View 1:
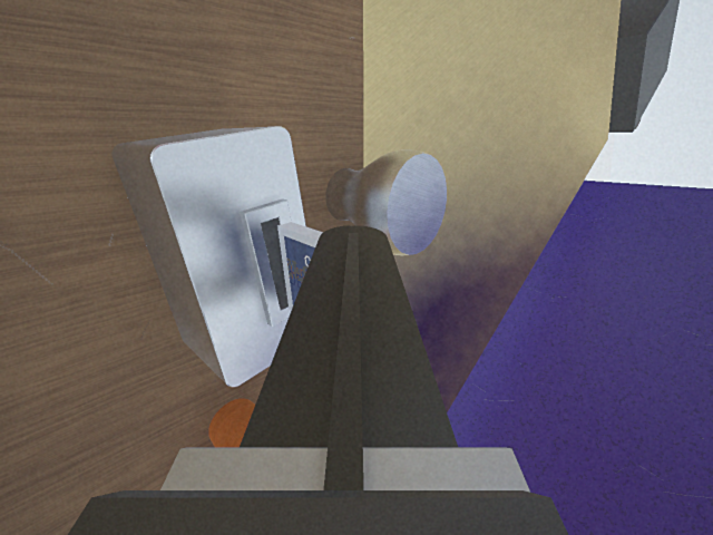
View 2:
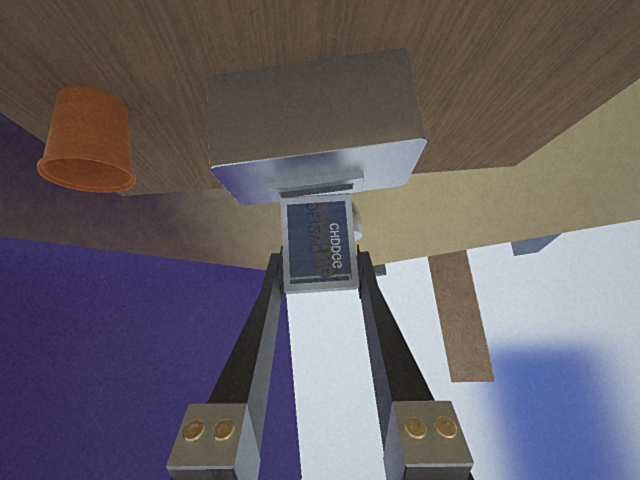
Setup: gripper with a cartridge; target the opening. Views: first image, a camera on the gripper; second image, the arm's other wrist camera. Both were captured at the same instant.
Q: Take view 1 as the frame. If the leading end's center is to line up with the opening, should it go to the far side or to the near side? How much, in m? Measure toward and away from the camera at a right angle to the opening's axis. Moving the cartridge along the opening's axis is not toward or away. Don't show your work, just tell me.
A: near side, 0.0026 m
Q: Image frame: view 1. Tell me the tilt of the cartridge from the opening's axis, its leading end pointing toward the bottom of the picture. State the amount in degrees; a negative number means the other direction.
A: -2
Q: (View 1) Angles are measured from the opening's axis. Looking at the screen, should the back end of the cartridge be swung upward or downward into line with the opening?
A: upward
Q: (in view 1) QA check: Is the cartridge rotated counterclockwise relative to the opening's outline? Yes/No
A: No
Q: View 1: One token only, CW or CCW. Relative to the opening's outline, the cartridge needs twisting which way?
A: CCW
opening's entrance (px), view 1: (280,265)
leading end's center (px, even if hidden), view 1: (288,266)
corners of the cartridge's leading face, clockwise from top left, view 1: (278,227), (287,224), (296,300), (289,304)
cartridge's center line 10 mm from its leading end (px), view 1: (301,272)
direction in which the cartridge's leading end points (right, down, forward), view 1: [-0.71, -0.28, 0.65]
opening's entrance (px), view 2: (316,191)
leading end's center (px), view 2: (315,196)
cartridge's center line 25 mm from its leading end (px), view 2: (318,237)
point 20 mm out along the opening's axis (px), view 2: (319,224)
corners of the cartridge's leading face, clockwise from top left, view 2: (282,197), (347,193), (347,195), (283,200)
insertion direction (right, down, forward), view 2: [-0.11, -0.97, 0.23]
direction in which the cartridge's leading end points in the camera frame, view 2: [-0.07, -0.97, 0.23]
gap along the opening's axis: 0.0023 m
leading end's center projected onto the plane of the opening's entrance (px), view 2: (315,192)
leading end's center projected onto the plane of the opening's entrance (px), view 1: (285,265)
